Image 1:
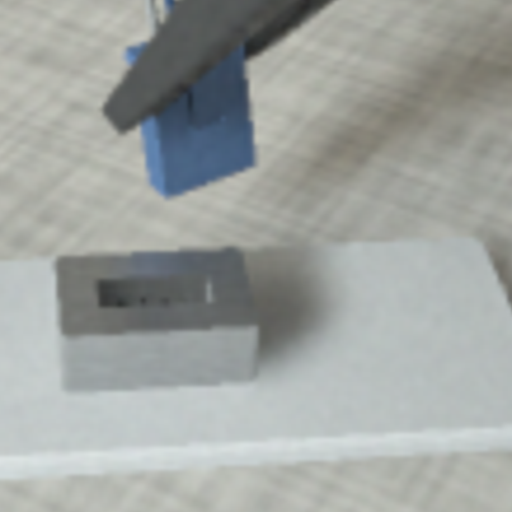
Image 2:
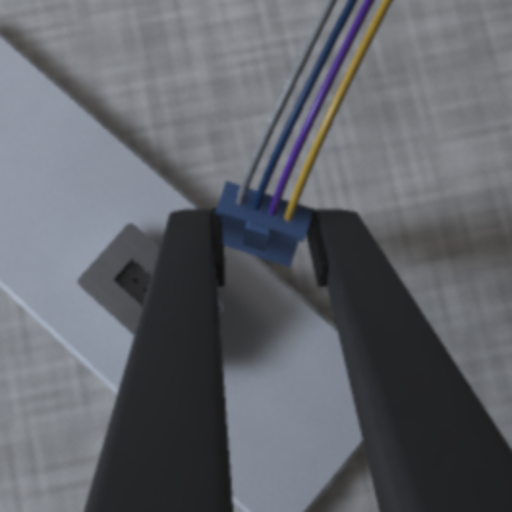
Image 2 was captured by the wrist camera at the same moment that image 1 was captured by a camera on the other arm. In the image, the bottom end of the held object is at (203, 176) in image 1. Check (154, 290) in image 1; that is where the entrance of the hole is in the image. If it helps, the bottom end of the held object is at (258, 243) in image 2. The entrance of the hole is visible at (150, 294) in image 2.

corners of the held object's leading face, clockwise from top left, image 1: (148, 185), (238, 152), (257, 167), (167, 201)
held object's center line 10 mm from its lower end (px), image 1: (195, 116)
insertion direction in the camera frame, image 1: [0.00, 0.85, 0.52]
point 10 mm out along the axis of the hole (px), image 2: (148, 291)
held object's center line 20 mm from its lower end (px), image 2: (263, 213)
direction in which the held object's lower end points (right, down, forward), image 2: [0.02, 0.37, 0.93]
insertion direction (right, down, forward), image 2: [0.01, 0.21, 0.98]
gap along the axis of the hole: 3 mm
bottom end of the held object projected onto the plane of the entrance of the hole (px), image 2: (257, 244)
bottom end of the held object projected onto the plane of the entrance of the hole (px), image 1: (202, 190)
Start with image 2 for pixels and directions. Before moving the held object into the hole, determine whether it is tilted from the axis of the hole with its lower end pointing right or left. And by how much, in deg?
right, 1°
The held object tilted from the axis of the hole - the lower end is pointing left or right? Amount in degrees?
right, 1°
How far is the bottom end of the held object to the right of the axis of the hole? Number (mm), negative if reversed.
21
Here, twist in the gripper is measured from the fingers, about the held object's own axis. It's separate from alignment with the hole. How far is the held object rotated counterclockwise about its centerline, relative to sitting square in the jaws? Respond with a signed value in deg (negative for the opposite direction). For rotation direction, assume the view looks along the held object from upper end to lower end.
-19
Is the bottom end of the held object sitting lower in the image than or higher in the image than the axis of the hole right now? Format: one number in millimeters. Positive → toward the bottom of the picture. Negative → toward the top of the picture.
-10
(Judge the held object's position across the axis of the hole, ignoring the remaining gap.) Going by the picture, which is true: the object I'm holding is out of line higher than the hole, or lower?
higher
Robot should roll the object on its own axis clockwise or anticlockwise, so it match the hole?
clockwise
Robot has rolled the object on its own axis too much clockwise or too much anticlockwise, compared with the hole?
anticlockwise
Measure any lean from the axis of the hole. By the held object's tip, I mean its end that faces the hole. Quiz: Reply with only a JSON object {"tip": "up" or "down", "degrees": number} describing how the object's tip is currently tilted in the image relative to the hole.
{"tip": "down", "degrees": 10}
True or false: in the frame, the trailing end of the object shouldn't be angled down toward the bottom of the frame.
False
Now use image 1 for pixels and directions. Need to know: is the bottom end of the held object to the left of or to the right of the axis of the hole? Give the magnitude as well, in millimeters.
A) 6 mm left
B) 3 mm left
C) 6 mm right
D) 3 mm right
C
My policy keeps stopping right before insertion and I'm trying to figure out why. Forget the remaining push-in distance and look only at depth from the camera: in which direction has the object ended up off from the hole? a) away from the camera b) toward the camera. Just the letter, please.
a
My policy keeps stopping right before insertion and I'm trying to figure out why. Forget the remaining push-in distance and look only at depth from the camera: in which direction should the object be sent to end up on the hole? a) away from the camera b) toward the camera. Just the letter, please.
b
